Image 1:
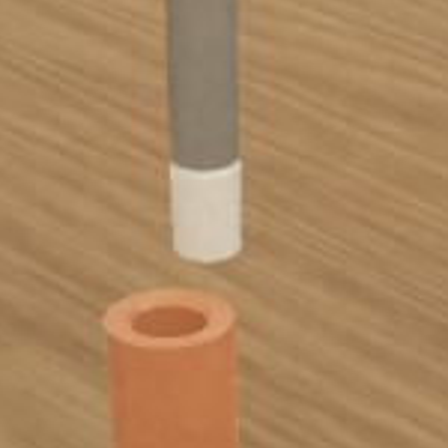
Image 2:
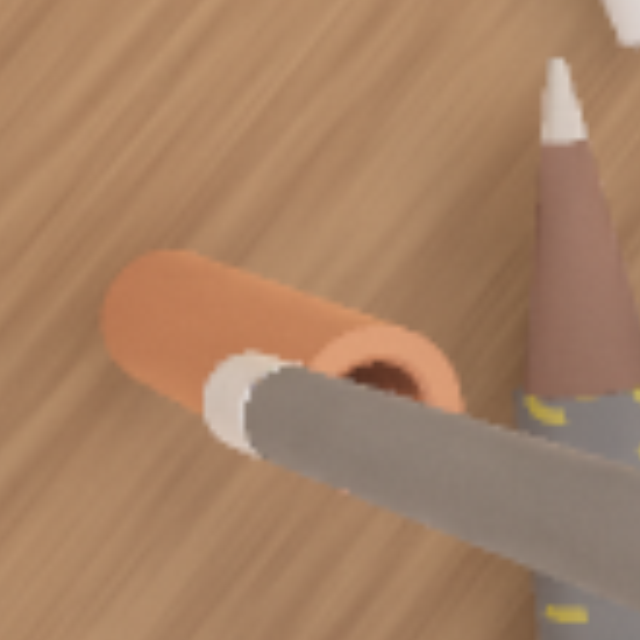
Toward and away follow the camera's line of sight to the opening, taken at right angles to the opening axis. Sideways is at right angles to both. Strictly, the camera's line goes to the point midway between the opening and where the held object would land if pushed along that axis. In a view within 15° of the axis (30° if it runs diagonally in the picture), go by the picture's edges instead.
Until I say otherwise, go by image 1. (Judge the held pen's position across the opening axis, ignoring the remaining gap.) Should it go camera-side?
Yes.
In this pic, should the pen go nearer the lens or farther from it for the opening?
Nearer
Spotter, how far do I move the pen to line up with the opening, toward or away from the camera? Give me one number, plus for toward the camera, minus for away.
+11.8 mm
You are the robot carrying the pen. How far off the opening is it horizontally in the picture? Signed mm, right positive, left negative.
+4.9 mm
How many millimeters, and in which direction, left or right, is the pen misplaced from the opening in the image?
4.9 mm, right
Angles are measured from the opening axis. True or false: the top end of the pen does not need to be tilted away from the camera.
False
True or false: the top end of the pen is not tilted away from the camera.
True
